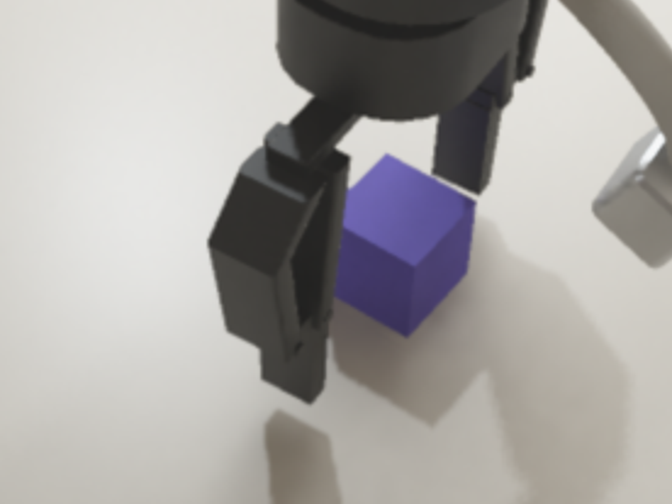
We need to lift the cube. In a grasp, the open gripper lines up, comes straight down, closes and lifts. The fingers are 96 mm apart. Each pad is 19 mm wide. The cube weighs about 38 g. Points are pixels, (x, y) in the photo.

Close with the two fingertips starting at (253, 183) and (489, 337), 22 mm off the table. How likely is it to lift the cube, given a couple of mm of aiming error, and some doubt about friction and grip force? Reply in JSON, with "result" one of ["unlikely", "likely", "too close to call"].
{"result": "likely"}
